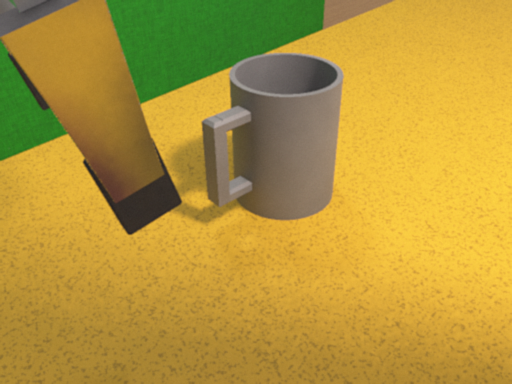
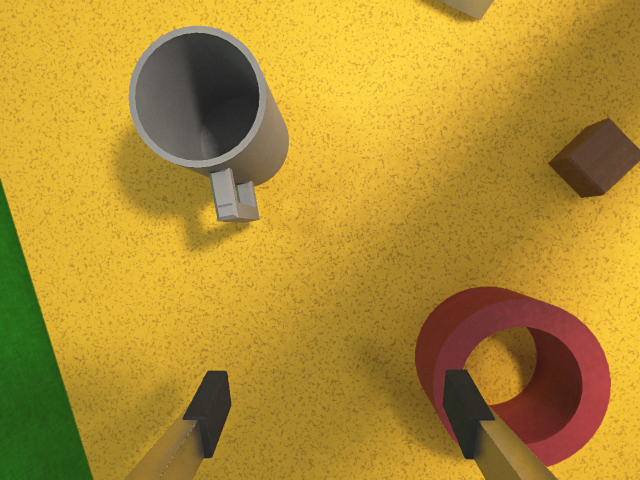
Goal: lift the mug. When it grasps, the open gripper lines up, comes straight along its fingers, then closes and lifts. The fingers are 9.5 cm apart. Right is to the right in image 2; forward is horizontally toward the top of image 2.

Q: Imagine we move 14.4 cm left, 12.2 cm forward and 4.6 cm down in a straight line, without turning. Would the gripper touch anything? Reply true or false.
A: true
